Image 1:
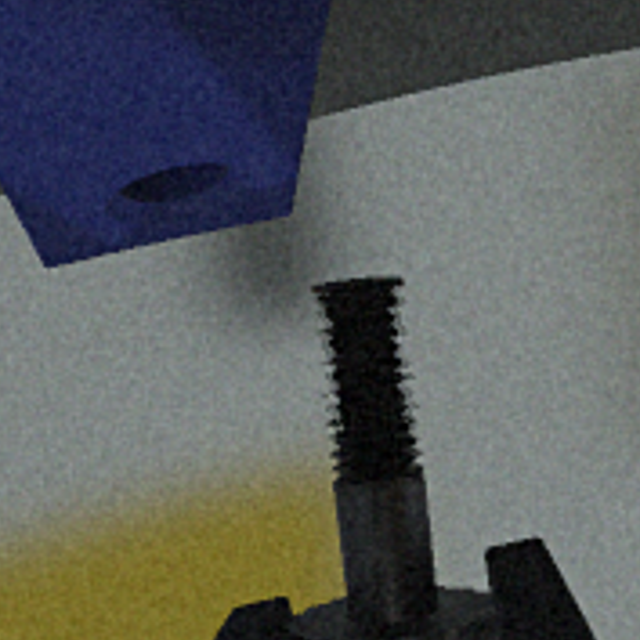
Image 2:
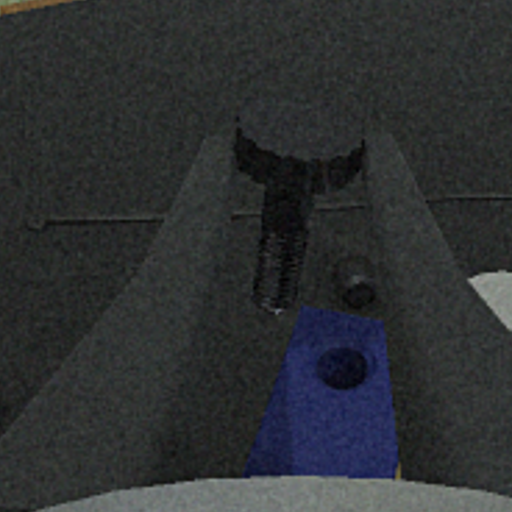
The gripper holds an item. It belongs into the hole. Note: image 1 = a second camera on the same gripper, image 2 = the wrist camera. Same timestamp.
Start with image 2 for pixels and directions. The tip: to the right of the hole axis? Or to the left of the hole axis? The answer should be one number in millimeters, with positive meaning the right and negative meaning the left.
-14.6

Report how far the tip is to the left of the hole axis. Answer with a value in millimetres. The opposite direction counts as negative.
+14.6

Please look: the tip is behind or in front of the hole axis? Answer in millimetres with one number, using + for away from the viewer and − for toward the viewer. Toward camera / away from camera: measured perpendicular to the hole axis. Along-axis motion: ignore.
+8.7

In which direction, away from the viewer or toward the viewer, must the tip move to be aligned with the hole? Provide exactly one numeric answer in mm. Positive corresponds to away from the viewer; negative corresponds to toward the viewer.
-8.7

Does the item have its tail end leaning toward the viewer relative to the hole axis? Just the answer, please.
no

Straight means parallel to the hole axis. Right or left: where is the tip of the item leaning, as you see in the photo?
left

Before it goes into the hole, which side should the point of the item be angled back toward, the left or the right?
It should be angled back toward the right.
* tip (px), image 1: (357, 281)
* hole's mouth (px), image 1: (177, 195)
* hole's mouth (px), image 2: (342, 363)
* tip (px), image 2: (273, 298)
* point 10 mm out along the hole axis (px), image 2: (344, 336)
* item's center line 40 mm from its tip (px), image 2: (299, 135)
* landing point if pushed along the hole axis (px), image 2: (274, 330)
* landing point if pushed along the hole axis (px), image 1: (333, 182)

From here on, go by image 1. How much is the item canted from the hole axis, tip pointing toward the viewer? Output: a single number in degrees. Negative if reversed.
+11
